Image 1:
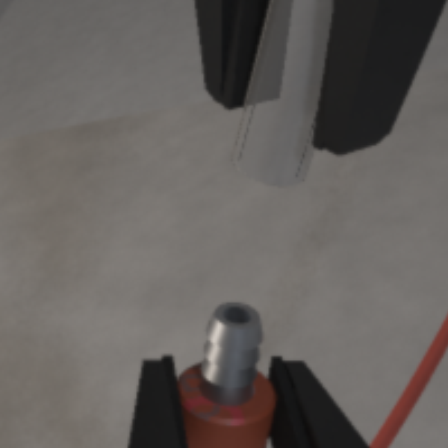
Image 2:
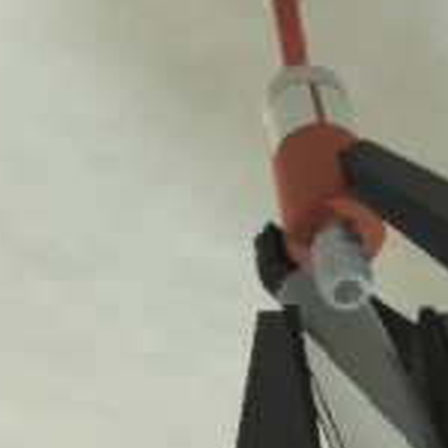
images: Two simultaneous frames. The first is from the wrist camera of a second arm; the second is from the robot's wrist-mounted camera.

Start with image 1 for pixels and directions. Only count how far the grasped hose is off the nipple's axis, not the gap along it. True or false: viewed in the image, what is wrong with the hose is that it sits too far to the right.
True

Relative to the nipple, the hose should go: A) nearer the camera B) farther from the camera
A

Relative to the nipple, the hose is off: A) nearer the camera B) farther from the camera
B

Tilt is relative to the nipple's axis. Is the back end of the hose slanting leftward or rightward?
It slants rightward.

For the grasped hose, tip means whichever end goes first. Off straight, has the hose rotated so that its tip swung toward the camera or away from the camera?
Away from the camera

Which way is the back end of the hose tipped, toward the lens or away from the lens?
Toward the lens

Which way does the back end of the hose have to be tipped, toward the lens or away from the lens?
Away from the lens
